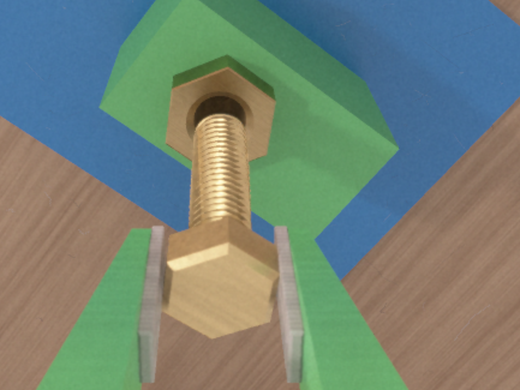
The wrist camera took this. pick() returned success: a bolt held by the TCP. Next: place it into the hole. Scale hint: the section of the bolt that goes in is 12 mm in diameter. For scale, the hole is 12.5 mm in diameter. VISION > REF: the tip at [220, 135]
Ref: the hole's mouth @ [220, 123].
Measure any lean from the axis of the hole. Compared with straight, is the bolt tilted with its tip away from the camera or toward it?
It's tilted with its tip toward the camera.
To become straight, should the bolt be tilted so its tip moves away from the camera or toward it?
It should be tilted so its tip moves away from the camera.
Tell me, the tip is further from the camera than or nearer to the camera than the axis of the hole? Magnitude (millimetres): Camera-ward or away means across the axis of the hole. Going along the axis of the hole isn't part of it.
Nearer, 2 mm
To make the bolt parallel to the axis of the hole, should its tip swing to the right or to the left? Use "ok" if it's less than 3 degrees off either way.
ok
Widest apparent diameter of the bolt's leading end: 52 px
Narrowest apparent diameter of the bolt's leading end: 44 px
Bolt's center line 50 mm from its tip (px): [219, 296]
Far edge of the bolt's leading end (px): [221, 157]
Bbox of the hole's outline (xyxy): [193, 98, 246, 147]
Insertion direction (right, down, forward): [0.00, -0.37, 0.93]
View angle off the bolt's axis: 32 degrees
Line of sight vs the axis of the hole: 24 degrees
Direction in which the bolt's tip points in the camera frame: [0.01, -0.49, 0.87]
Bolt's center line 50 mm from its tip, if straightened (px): [223, 263]
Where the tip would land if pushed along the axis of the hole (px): [220, 116]
